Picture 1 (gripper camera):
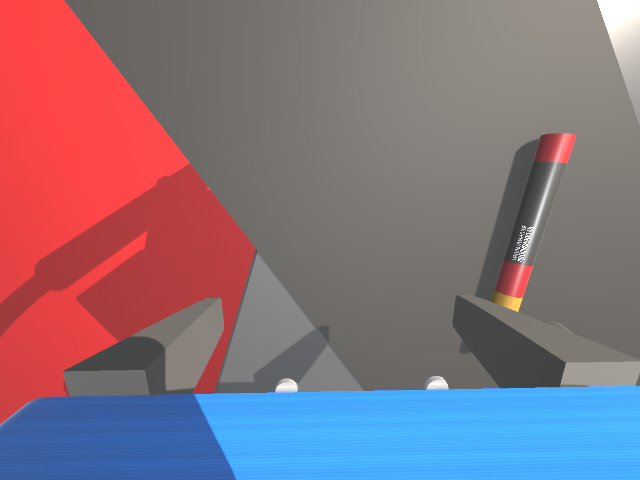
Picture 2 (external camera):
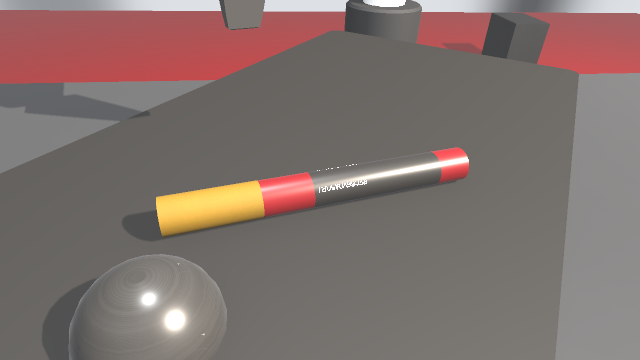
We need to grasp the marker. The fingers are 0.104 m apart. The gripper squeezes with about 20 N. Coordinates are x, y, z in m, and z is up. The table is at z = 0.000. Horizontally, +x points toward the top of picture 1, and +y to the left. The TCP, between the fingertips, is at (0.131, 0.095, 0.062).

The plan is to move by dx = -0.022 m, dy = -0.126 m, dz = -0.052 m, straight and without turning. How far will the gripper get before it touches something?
All the way
